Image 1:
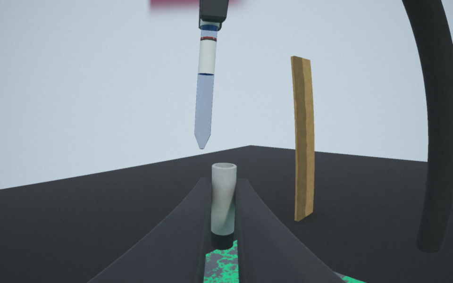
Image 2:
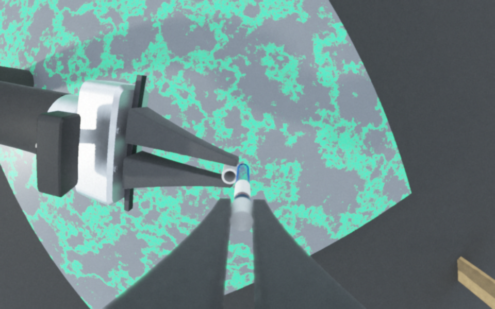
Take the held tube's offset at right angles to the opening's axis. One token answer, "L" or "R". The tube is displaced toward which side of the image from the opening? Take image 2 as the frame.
R
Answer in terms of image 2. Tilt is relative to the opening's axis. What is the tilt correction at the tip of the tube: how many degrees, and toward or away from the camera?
2° away from the camera
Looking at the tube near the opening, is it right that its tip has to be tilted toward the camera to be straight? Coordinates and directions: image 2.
No
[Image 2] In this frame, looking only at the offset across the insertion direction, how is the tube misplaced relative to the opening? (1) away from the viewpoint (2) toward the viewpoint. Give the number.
2
